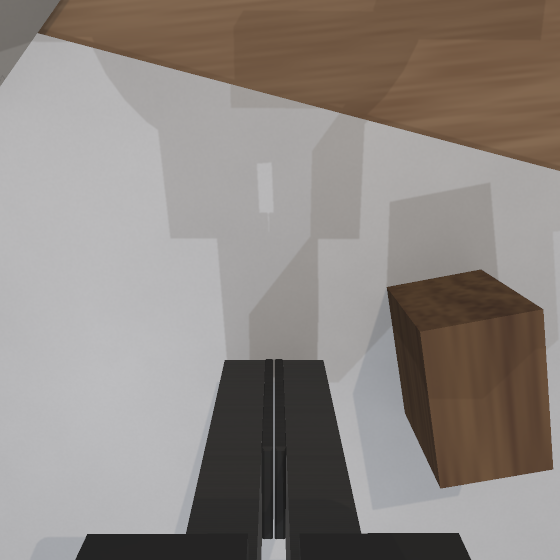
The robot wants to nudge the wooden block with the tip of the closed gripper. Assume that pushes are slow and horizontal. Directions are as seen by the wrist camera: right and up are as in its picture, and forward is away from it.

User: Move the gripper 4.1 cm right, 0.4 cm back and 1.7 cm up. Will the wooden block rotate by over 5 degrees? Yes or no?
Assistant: Yes

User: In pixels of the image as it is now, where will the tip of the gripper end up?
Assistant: (444, 326)

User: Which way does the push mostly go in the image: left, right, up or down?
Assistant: right

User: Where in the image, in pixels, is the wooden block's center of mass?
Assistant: (462, 370)

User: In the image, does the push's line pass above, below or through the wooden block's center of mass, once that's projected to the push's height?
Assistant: Above it
